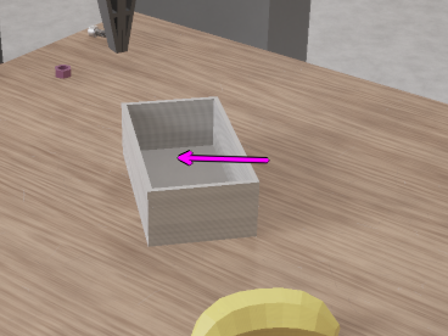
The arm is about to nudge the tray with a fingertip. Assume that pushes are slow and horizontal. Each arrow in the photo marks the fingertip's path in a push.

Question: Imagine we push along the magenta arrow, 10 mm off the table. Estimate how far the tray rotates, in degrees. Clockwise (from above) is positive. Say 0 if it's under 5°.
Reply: -30
